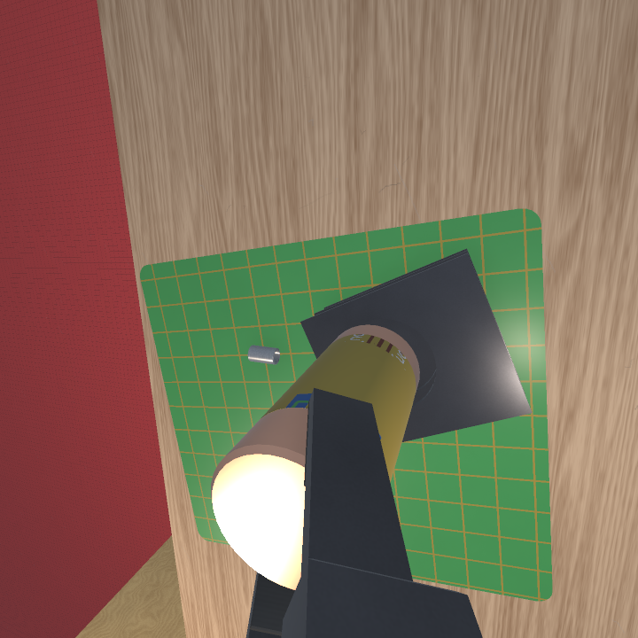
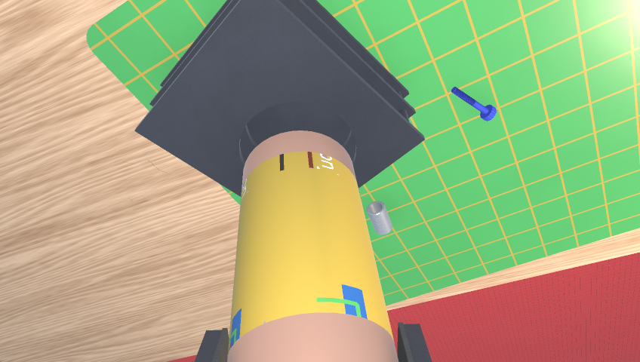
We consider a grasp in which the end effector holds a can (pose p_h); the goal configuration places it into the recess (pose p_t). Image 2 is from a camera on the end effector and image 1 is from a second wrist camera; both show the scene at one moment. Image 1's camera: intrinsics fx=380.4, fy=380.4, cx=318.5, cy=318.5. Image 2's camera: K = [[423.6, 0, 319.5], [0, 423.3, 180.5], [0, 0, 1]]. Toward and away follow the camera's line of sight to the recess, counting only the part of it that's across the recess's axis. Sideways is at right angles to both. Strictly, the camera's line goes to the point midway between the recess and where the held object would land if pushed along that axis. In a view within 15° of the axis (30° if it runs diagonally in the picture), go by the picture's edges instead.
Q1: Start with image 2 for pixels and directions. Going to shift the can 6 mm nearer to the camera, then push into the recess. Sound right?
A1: No. Swing the can's back end 4° to the left, pivoting on its leading end. Then make that move, and slide it straight in.
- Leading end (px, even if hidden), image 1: [372, 368]
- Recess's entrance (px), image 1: [385, 366]
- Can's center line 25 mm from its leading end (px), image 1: [361, 386]
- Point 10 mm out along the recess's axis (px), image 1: [382, 372]
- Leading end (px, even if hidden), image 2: [298, 174]
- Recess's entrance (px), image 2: [298, 152]
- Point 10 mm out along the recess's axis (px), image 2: [297, 164]
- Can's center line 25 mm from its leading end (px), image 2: [301, 207]
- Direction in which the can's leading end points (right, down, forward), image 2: [-0.08, -0.65, 0.76]
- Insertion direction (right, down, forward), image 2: [-0.01, -0.66, 0.75]
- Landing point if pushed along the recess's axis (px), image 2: [299, 161]
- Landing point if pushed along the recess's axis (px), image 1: [375, 362]
